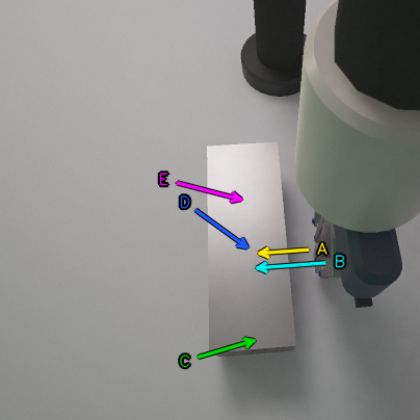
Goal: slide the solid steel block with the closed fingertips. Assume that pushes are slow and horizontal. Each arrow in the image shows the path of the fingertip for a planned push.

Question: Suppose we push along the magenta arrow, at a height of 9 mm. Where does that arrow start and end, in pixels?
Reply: From (177, 183) to (240, 199)

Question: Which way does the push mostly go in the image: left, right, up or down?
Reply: right

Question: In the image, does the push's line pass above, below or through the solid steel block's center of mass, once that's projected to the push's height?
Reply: Above it

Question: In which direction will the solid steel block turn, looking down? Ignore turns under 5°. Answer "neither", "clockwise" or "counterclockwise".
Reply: clockwise
